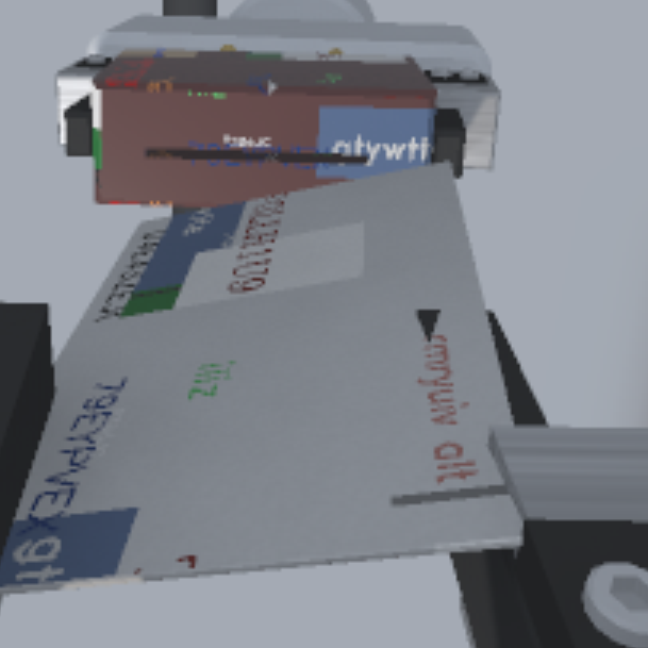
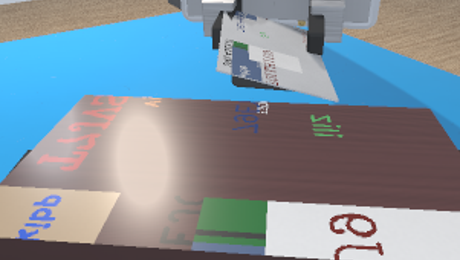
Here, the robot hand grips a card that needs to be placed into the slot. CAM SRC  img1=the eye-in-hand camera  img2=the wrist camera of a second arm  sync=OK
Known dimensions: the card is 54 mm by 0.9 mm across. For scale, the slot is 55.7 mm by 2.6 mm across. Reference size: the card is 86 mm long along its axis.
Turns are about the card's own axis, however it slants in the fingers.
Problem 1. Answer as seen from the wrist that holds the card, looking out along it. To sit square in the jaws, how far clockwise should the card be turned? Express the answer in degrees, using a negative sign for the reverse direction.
16
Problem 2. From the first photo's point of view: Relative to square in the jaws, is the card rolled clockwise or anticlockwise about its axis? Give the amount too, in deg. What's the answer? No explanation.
16° anticlockwise
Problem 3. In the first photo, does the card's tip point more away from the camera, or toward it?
Away
